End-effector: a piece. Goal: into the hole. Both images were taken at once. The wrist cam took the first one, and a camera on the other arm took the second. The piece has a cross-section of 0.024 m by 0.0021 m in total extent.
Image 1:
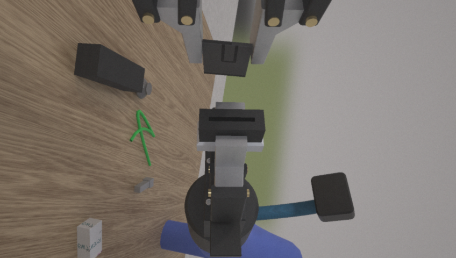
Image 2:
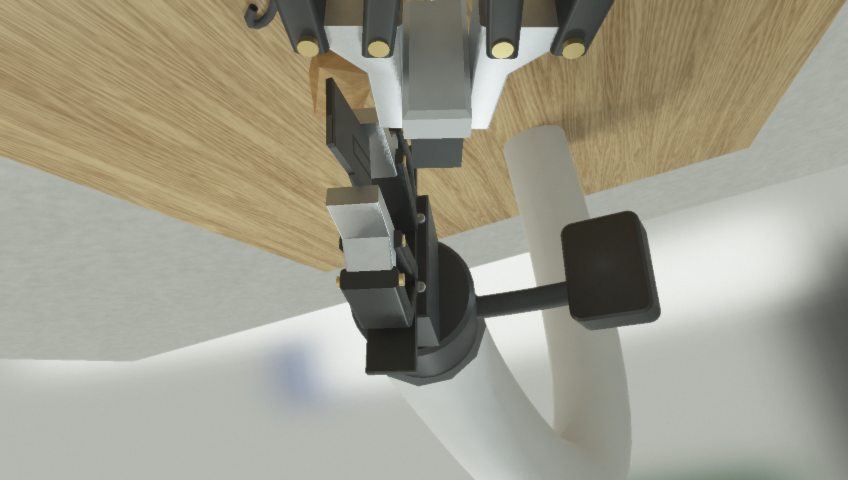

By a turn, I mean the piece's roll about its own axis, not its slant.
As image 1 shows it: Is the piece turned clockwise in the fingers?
yes

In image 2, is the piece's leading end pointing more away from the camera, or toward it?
toward
